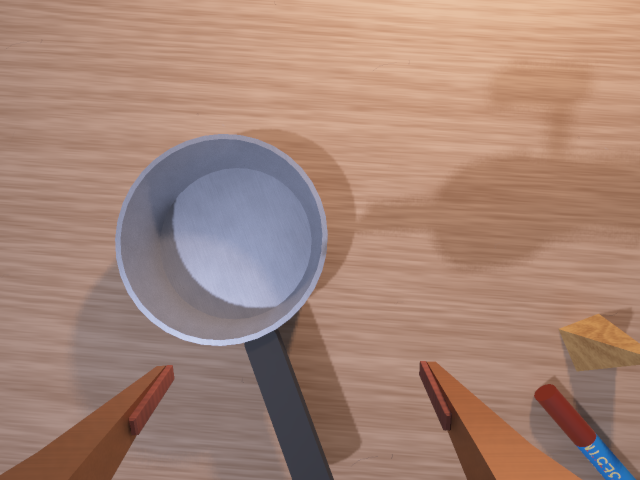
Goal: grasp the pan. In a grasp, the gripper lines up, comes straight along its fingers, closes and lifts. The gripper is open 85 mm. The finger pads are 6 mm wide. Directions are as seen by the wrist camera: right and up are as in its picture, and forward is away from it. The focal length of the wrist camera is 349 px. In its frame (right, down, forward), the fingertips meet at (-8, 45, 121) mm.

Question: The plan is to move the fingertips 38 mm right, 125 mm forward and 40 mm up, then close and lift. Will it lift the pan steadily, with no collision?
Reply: No.

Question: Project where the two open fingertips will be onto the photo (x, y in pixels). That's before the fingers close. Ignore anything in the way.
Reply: (302, 247) and (422, 245)
